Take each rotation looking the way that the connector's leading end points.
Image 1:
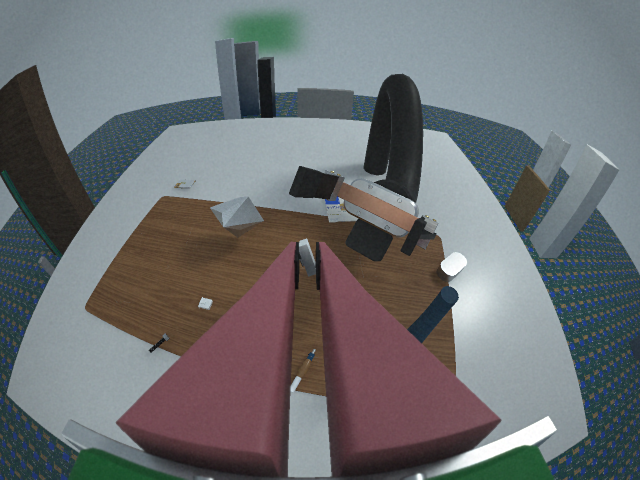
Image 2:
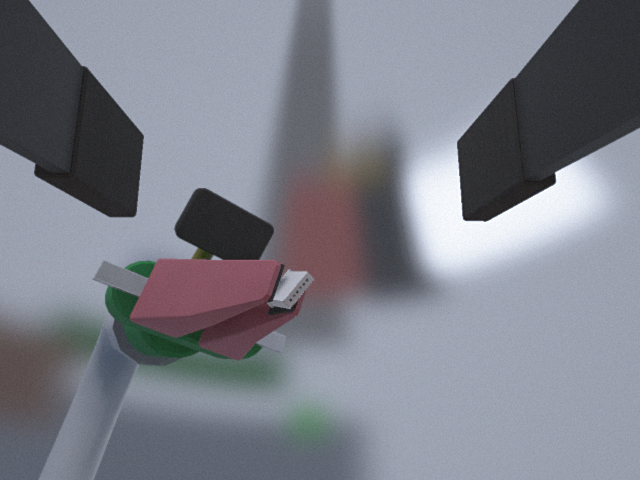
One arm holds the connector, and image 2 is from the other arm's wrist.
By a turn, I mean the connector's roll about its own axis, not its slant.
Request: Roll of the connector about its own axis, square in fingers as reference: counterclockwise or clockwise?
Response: Counterclockwise
